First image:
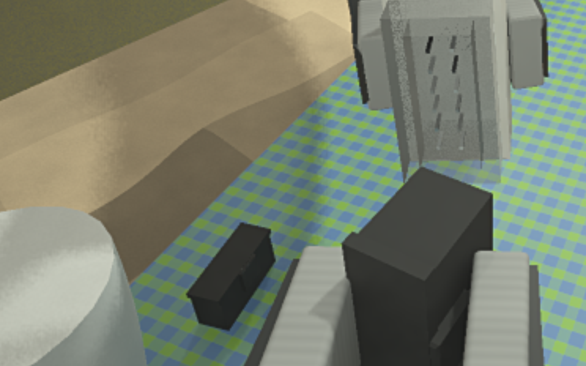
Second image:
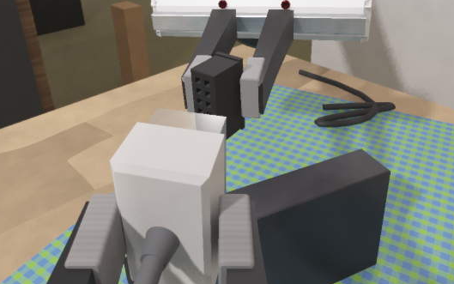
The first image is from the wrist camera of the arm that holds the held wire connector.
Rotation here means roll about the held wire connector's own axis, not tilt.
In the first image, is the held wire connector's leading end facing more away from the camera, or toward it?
away
